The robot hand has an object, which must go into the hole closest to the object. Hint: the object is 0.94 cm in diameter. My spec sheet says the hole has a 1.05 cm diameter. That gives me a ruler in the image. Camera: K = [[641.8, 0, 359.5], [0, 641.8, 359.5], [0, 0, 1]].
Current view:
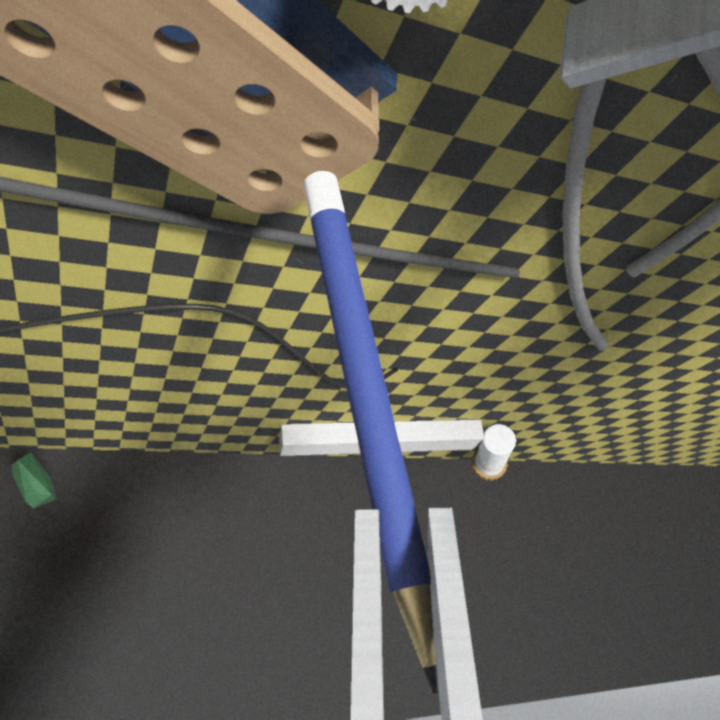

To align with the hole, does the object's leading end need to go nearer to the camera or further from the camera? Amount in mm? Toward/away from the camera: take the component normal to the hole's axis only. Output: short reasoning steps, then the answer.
Leading end at (319, 180), hole at (319, 144)
Gap along the axis ≈ 11.1 mm
Pushed straight in, it lands at (319, 147)
Its miss has a component of 3.1 px further from the camera
Scale that way ≈ 2.41 px/mm
Offset = 3.1 / 2.41 = 1.3 mm
=> 1.3 mm nearer

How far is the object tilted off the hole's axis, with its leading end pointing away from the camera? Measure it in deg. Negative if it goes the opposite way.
2

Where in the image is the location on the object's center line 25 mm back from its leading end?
(336, 256)

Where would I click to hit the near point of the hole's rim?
(319, 131)

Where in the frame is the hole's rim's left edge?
(300, 144)

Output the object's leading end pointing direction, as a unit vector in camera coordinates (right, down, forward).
[-0.20, -0.90, 0.38]

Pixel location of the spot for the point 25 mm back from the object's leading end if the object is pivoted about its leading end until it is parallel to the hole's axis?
(318, 259)
